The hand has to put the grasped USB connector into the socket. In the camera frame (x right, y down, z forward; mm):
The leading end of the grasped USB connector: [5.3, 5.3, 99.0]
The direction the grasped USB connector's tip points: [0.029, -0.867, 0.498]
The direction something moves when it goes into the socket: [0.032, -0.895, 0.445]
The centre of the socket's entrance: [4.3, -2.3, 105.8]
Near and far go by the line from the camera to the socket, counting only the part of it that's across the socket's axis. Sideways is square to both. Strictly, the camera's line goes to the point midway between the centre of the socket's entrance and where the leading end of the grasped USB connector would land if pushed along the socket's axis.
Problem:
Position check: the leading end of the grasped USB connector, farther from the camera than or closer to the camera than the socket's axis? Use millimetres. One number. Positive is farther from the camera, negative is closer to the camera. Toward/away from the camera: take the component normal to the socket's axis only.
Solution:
-2.7

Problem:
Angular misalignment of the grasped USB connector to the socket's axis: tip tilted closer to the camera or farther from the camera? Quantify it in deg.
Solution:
farther, 3 degrees

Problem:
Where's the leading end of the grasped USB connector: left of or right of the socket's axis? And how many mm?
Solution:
right, 1.4 mm

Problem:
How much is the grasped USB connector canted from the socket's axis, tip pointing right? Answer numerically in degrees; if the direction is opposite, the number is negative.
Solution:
0
